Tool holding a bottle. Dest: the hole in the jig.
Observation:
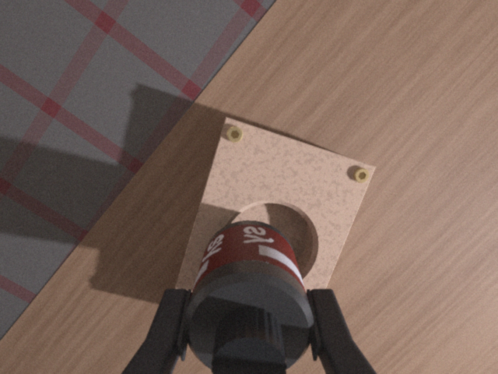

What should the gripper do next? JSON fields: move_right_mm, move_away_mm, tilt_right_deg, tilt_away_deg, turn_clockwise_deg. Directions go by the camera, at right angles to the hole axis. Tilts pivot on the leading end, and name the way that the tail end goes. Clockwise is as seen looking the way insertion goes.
{"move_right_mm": 10.2, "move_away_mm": -2.4, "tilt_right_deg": 5, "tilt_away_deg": -2, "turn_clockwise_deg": 0}
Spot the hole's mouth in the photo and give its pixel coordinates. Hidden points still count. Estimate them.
(269, 248)
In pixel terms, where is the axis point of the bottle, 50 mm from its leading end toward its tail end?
(248, 351)
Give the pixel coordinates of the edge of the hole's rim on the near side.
(259, 205)
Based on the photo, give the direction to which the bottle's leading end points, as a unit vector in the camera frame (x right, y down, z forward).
[0.00, -0.27, 0.96]
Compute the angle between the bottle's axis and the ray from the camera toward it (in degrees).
30 degrees
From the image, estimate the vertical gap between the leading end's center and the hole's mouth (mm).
1.8 mm
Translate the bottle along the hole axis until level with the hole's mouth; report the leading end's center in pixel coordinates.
(248, 258)
